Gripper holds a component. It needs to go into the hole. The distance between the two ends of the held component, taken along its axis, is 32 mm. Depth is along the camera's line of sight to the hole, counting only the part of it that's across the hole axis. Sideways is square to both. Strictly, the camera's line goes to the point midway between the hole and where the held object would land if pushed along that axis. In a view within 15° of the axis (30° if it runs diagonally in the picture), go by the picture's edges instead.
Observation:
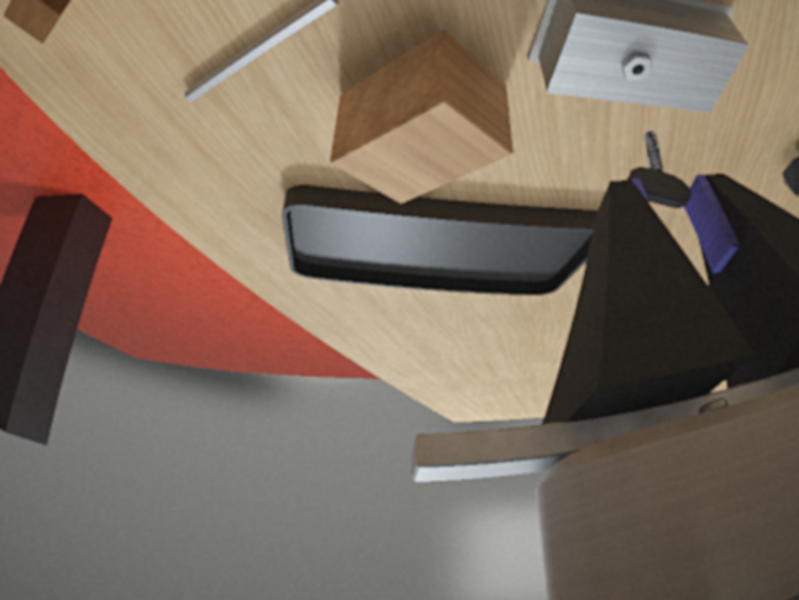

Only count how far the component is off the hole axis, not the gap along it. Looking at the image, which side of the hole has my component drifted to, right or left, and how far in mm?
Left, 4.3 mm

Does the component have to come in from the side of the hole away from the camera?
Yes

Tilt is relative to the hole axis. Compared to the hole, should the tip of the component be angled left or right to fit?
Left.

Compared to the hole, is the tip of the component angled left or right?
Right.

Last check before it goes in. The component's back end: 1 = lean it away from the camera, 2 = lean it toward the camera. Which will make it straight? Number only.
1

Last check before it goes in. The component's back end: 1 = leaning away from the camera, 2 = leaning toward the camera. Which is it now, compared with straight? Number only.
2

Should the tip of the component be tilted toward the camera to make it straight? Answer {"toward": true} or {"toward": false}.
{"toward": true}
